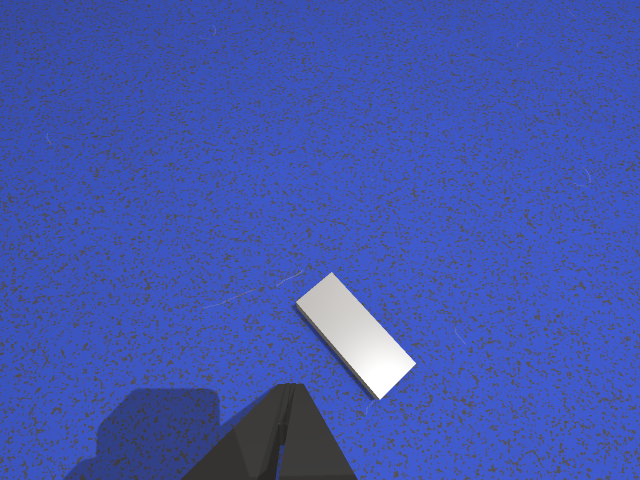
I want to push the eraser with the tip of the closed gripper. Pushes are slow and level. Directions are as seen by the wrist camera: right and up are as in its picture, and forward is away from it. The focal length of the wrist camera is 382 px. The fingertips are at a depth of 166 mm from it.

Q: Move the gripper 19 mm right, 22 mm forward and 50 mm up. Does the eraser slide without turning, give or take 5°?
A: No.
